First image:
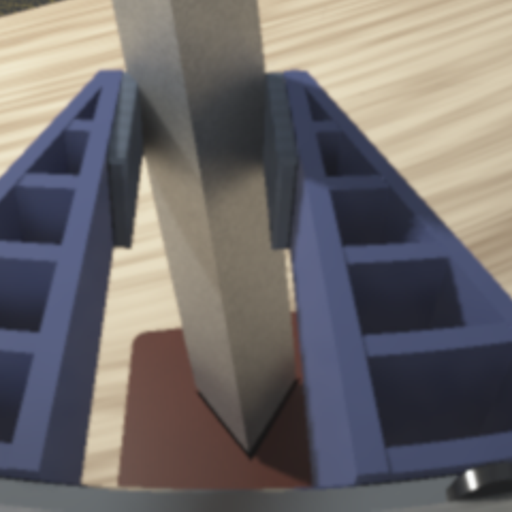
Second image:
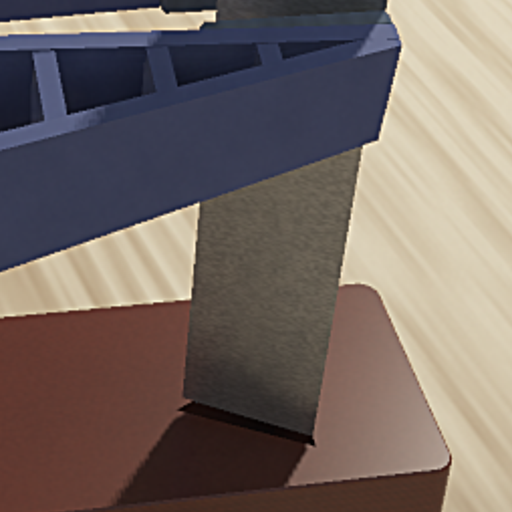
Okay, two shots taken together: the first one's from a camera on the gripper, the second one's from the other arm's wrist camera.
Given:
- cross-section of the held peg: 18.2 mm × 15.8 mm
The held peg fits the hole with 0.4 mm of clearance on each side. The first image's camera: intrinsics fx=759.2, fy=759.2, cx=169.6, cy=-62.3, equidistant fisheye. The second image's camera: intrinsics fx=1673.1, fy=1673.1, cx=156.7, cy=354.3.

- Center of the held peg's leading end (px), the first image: (246, 404)
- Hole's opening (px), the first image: (249, 409)
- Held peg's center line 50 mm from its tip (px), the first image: (212, 197)
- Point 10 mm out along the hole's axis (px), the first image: (239, 379)
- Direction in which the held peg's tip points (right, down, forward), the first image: [0.15, 0.93, 0.33]
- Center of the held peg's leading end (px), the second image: (258, 390)
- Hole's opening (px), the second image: (258, 401)
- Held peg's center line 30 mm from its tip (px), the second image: (281, 220)
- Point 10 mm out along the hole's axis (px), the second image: (263, 345)
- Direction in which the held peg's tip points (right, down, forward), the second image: [-0.05, 0.71, 0.71]
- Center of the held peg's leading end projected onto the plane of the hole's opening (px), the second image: (257, 400)
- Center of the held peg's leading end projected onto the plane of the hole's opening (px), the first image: (248, 410)
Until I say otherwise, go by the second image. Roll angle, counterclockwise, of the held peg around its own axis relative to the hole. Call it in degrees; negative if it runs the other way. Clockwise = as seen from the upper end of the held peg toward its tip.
0
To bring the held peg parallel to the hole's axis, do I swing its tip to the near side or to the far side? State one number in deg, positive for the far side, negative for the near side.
-4
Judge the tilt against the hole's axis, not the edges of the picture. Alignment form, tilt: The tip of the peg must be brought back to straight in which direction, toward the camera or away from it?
The tip must be brought back 4° toward the camera.
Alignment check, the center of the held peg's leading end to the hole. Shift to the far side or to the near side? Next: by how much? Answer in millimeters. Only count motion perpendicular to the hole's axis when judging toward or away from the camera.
Near side, 0.1 mm
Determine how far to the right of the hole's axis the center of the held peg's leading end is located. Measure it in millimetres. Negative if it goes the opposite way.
0.0
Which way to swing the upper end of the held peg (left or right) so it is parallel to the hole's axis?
Left
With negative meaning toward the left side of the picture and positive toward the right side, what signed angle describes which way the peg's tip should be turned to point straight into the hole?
+2°
